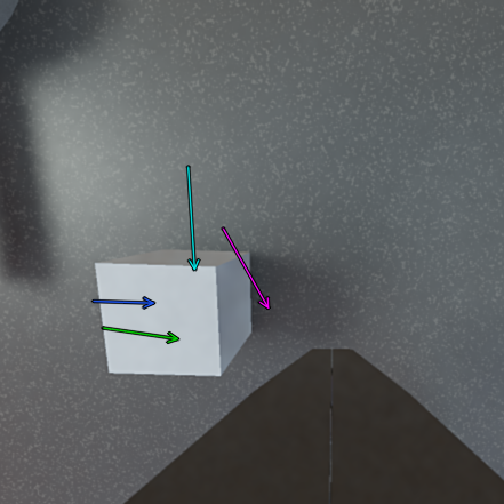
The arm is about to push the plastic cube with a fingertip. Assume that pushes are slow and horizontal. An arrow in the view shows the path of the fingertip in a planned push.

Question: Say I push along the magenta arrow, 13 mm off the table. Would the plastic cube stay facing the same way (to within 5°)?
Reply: No.
